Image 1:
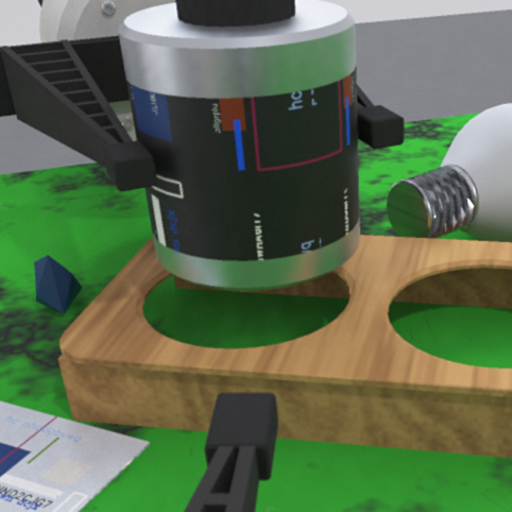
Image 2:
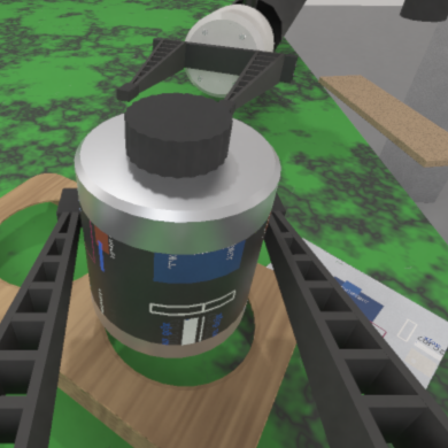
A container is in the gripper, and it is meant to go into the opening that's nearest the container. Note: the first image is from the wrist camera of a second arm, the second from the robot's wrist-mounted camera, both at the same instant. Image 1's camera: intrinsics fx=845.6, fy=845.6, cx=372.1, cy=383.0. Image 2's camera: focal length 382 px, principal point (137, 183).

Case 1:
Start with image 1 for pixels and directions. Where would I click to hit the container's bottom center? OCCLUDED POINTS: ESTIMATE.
(259, 247)

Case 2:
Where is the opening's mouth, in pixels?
(247, 292)

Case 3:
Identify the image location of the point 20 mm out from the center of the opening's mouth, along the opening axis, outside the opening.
(241, 236)

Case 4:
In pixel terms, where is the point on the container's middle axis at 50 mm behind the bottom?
(244, 88)

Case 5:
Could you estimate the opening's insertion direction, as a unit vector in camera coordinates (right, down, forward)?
[0.01, 0.83, 0.55]

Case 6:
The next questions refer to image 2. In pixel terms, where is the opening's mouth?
(178, 308)

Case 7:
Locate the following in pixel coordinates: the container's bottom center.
(167, 287)

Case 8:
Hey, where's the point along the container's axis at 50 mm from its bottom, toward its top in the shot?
(173, 196)

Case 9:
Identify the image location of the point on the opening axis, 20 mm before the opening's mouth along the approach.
(181, 279)

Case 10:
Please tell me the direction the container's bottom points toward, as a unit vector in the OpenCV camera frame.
[0.01, 0.80, 0.60]

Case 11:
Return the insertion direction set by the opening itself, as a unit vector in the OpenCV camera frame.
[0.01, 0.80, 0.60]

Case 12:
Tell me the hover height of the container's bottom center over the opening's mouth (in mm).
15 mm

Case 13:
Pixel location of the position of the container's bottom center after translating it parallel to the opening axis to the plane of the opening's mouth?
(166, 308)

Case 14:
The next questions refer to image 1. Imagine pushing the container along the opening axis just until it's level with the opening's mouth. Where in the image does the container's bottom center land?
(263, 288)

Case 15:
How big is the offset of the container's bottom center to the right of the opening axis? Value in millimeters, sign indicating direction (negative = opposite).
+5

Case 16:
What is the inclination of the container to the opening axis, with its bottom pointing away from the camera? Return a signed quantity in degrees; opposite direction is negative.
0.0
